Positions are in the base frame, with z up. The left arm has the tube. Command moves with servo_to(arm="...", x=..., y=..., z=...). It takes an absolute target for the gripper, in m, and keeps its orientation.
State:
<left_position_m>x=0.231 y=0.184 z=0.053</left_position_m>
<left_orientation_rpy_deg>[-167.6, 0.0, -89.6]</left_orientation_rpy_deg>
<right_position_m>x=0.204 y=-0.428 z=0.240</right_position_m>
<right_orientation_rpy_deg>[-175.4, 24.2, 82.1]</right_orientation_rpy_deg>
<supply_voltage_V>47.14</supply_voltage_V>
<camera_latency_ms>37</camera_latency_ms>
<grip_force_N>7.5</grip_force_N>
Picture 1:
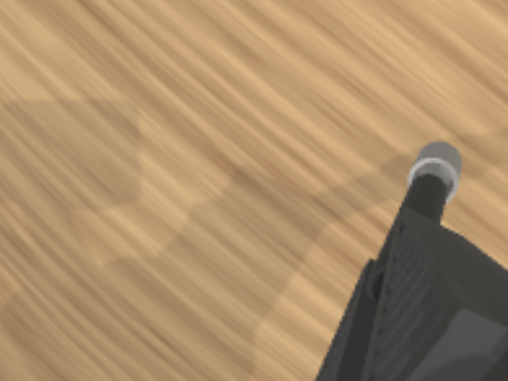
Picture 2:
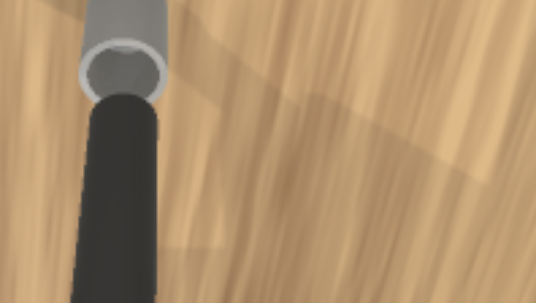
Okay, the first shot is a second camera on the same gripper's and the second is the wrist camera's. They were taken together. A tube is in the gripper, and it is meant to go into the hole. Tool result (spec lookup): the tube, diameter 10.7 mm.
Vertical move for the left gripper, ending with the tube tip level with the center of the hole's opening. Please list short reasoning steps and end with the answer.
Now at x=0.231 y=0.184 z=0.053
Move by x=0.000 y=0.000 z=-0.012
x: 0.231 + 0.000 = 0.231
y: 0.184 + 0.000 = 0.184
z: 0.053 - 0.012 = 0.041
=> servo_to(arm="left", x=0.231, y=0.184, z=0.041)
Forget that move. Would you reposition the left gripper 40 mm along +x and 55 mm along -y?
servo_to(arm="left", x=0.271, y=0.129, z=0.053)
